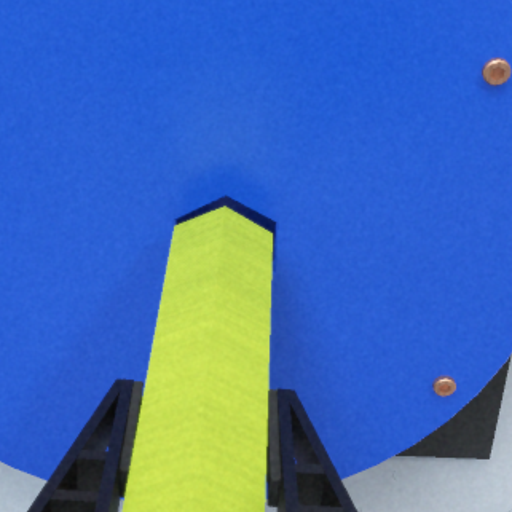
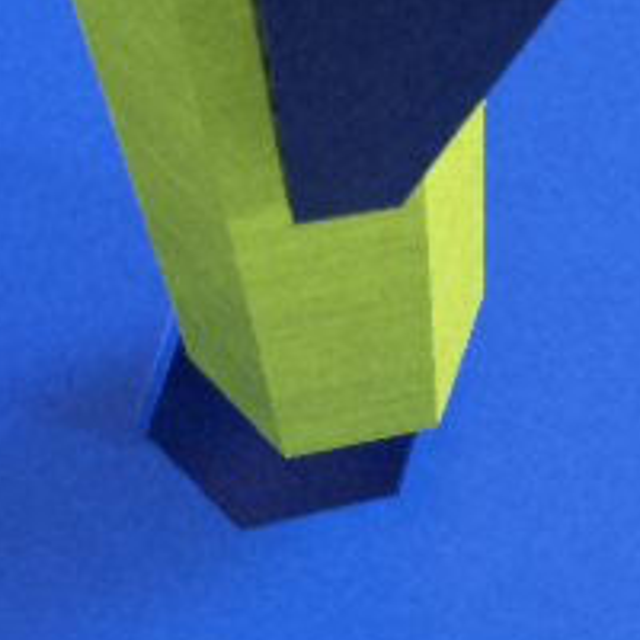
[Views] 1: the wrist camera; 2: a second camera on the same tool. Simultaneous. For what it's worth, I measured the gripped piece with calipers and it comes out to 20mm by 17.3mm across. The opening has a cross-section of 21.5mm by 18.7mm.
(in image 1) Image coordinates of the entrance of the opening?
(225, 247)
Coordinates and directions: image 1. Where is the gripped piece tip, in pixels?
(222, 252)
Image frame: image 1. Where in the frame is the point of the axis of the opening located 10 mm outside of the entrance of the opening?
(223, 277)
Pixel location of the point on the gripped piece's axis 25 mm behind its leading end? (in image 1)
(212, 347)
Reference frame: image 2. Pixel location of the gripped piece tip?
(334, 325)
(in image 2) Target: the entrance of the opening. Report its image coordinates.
(284, 389)
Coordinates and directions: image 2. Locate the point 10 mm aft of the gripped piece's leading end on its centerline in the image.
(323, 254)
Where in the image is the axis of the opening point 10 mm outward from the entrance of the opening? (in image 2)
(279, 327)
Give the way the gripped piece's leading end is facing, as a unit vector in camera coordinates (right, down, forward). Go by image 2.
[0.17, 0.42, 0.89]
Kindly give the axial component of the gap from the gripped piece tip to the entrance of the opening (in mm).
8
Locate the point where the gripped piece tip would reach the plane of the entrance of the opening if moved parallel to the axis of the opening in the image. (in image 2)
(335, 373)
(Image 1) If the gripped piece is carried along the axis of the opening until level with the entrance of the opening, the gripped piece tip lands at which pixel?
(223, 229)
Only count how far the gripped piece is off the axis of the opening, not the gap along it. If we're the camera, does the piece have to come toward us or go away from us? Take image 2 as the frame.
toward us
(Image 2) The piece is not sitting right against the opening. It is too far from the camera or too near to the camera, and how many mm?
Too far from the camera, by 1 mm.
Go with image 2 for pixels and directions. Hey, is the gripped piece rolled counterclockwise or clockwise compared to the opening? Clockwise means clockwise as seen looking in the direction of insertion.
Clockwise
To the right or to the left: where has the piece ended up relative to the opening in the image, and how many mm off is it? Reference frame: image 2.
To the right, 4 mm
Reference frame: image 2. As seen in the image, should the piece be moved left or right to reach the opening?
Left
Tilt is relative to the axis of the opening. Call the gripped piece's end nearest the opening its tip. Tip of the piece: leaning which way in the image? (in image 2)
Right
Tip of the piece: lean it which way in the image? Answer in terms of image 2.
Left
